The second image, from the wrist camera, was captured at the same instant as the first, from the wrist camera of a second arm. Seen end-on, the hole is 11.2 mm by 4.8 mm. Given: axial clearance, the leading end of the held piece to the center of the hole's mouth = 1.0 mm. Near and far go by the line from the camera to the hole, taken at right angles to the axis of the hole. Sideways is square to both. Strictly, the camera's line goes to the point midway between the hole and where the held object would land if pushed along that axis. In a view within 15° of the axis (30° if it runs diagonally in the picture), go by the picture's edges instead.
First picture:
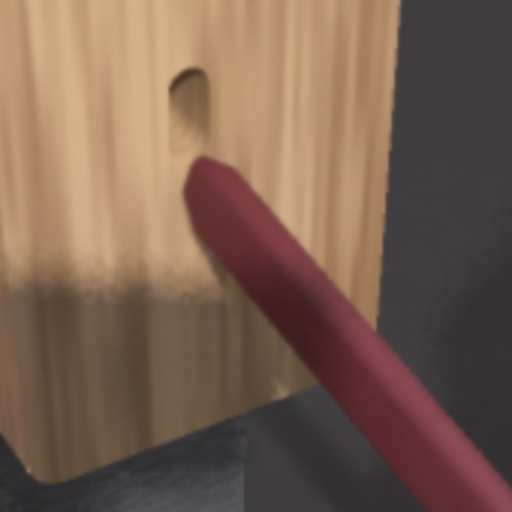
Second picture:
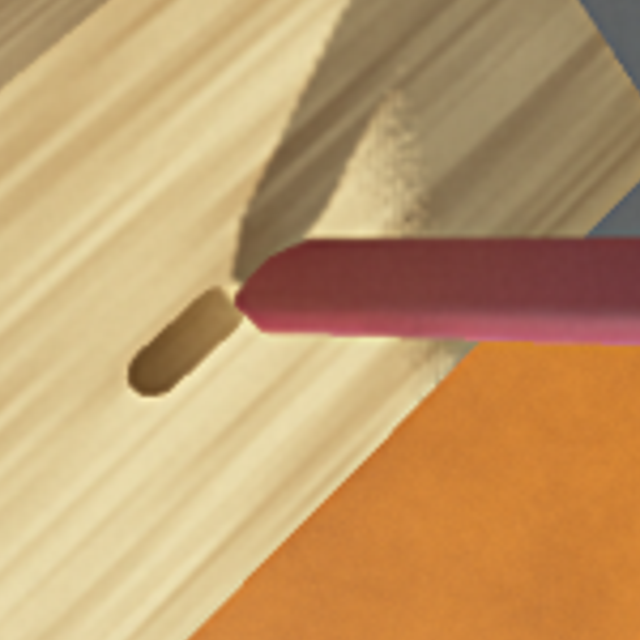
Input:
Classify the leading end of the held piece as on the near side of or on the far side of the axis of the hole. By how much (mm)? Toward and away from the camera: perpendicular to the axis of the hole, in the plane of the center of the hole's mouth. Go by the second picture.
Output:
Far side, 1.7 mm

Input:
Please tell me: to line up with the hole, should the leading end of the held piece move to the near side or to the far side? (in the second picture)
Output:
Near side

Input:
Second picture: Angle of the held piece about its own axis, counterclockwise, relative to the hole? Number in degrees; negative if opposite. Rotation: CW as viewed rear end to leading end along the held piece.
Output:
-6

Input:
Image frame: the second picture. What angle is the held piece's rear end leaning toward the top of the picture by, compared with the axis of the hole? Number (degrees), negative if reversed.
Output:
+18
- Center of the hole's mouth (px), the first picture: (188, 114)
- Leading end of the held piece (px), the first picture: (194, 175)
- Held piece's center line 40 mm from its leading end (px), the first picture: (423, 447)
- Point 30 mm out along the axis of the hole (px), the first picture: (342, 261)
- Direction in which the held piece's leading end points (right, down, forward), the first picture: [-0.60, -0.71, 0.38]
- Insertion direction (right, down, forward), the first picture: [-0.54, -0.54, 0.64]
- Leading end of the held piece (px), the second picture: (260, 283)
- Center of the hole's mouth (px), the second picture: (187, 341)
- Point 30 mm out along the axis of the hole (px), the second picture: (410, 467)
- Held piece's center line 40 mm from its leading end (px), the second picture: (629, 290)
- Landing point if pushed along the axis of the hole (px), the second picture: (253, 280)
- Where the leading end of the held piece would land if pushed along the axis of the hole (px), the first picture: (189, 171)

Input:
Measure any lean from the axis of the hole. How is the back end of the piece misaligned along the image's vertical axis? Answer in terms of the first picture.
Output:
Tilted down

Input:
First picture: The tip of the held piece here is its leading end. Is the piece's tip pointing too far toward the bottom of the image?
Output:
No
